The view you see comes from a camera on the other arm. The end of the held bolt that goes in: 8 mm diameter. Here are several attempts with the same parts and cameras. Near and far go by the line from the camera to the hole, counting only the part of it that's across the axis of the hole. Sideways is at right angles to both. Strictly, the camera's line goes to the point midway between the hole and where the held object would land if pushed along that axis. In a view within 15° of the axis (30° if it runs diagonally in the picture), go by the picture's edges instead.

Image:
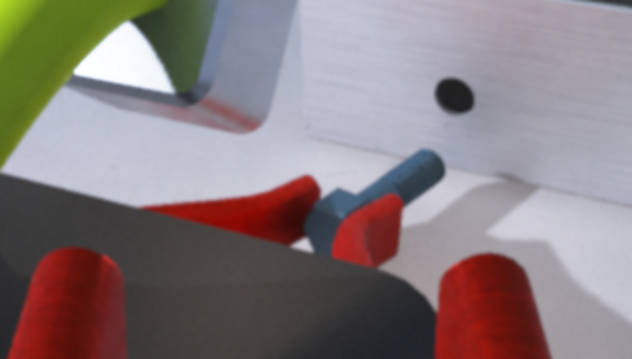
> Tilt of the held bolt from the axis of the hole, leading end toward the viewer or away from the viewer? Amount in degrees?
7 degrees toward
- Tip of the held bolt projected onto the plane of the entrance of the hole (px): (451, 138)

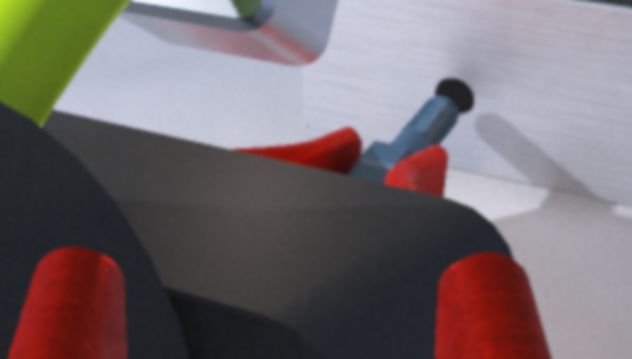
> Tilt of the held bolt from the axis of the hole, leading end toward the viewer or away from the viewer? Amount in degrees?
0 degrees
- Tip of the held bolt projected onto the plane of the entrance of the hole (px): (454, 97)

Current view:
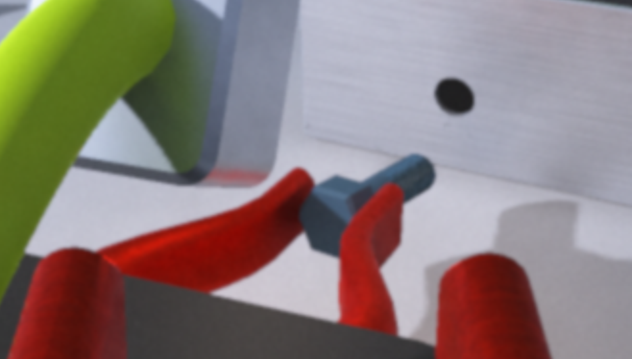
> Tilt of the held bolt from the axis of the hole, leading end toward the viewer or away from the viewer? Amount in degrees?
5 degrees away
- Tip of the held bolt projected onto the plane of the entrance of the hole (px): (460, 120)

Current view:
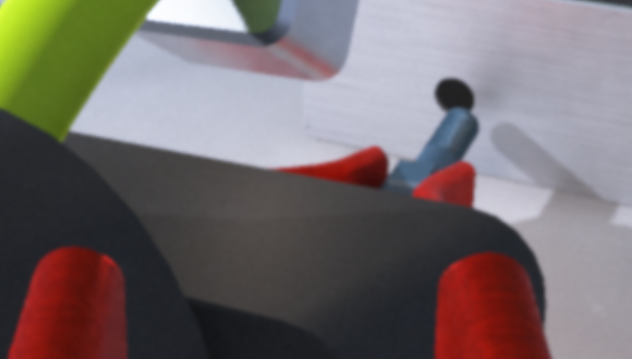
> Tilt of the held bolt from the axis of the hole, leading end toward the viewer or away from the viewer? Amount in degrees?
0 degrees
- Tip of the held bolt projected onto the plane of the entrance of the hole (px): (473, 110)

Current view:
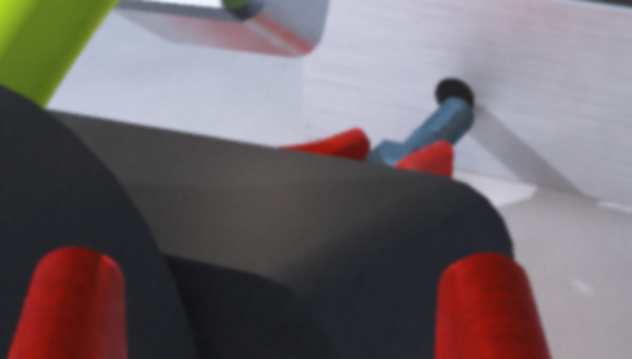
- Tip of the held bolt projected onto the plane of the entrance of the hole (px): (462, 109)

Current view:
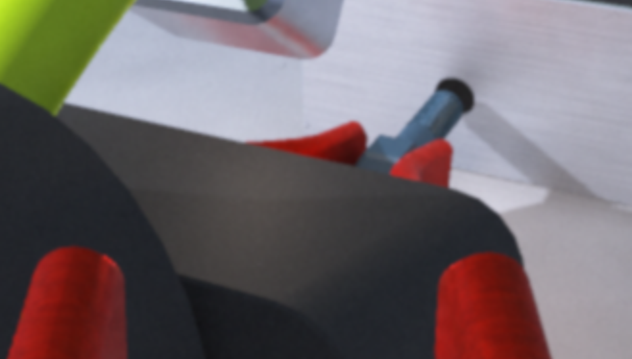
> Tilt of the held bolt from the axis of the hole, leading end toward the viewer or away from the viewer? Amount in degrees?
0 degrees
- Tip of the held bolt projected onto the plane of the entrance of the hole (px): (454, 97)

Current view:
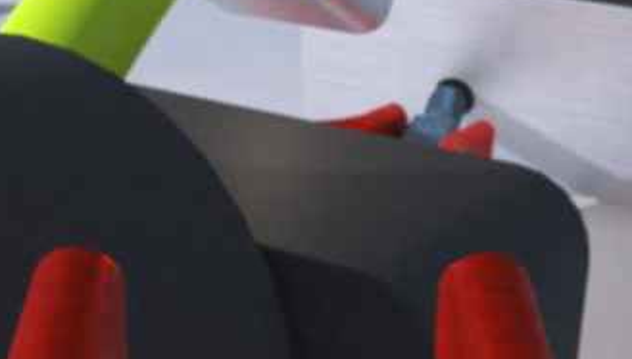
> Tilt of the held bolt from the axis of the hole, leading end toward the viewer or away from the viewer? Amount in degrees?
15 degrees away
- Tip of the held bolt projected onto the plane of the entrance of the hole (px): (453, 95)
